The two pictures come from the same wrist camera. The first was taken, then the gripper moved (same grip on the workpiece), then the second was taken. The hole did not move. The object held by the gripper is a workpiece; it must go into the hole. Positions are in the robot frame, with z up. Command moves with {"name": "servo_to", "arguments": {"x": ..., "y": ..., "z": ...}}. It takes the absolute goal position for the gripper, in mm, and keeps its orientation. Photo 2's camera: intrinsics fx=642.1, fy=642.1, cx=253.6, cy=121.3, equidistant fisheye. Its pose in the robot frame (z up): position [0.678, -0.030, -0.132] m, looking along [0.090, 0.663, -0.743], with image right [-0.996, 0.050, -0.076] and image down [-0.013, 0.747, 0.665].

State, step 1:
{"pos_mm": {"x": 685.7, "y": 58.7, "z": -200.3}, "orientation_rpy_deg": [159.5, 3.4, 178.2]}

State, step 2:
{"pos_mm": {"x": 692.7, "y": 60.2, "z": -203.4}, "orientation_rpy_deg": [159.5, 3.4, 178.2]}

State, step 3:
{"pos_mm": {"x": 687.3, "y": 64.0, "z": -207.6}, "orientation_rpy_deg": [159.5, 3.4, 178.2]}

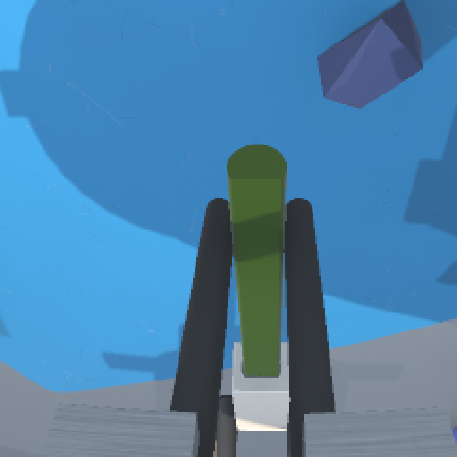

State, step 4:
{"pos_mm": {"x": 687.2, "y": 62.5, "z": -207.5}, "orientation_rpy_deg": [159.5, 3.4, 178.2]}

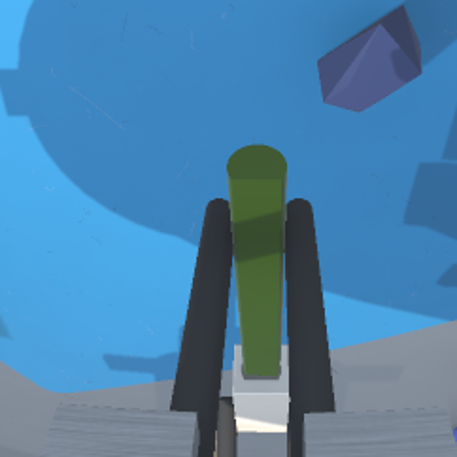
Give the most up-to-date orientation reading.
[159.5, 3.4, 178.2]

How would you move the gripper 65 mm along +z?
{"name": "servo_to", "arguments": {"x": 687.2, "y": 62.5, "z": -142.5}}

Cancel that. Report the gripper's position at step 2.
{"x": 692.7, "y": 60.2, "z": -203.4}
